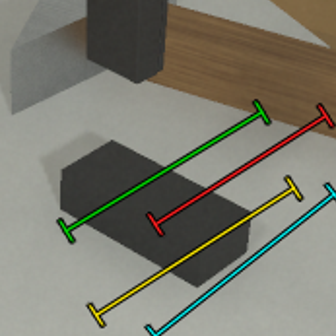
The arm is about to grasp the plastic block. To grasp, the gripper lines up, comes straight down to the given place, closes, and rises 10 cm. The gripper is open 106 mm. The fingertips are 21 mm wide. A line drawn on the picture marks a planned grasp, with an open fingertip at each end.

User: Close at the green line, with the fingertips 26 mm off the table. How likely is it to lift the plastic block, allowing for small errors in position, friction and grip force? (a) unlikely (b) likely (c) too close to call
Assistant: a
